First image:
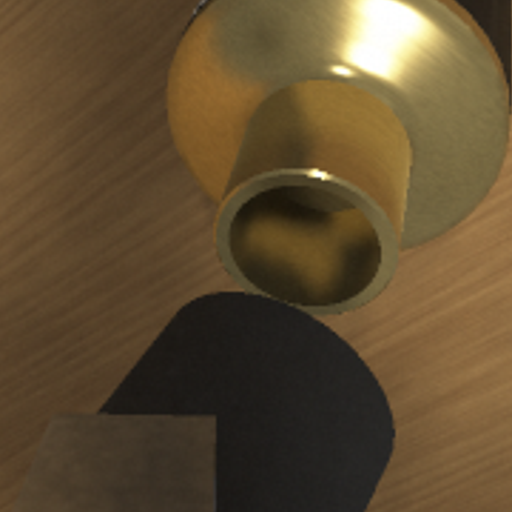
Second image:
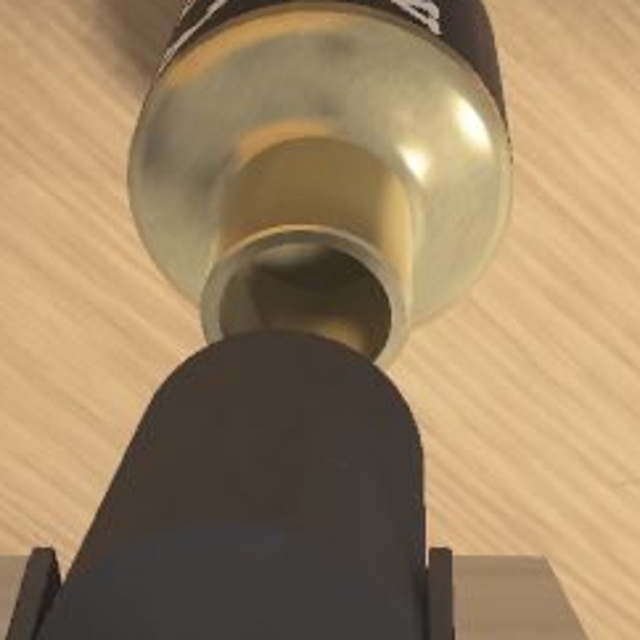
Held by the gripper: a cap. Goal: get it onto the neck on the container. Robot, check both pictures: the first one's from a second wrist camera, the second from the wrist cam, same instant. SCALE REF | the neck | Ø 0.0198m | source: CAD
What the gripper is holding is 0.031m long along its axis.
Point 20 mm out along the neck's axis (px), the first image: [269, 391]
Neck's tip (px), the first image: [304, 247]
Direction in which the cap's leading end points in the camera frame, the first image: [0.43, -0.47, 0.77]
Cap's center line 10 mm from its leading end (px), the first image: [224, 475]
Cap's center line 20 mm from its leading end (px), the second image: [249, 605]
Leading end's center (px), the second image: [279, 467]
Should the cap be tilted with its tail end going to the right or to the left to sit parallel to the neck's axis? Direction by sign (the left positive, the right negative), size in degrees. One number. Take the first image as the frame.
-16
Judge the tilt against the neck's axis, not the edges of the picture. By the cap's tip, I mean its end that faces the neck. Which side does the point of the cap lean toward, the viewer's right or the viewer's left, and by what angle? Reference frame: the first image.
The viewer's right, 16°
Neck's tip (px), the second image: [305, 318]
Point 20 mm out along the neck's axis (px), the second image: [287, 466]
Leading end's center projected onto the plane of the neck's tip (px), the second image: [297, 322]
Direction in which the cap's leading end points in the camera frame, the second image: [0.00, -0.11, 0.99]
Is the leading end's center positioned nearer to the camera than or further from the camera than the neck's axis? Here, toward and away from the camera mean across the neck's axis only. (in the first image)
Further
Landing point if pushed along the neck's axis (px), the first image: [308, 253]
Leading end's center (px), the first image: [275, 393]
